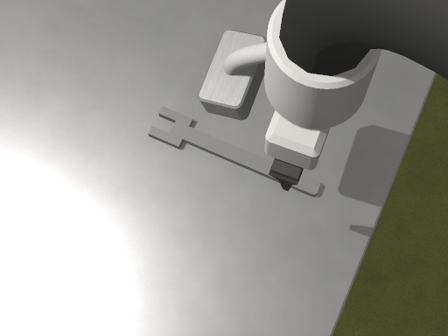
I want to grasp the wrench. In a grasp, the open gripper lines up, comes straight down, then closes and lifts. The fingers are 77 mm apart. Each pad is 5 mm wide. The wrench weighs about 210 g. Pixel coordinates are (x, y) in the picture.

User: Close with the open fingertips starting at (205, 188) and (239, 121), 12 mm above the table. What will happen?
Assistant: The fingers miss it, and close on air.
